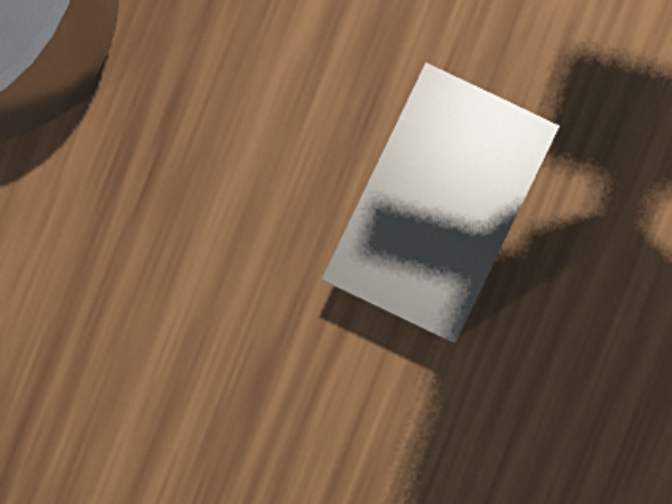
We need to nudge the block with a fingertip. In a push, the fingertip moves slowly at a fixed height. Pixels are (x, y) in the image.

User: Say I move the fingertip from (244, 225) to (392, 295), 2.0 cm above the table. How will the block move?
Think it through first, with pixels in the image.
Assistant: In the image, it goes mostly right.
The center of mass is at (439, 211).
The push's line passes below the center of mass.
Pushing right, below the center of mass, turns it counterclockwise.
Answer: It slides, and turns counterclockwise by about 30° (seen from above).
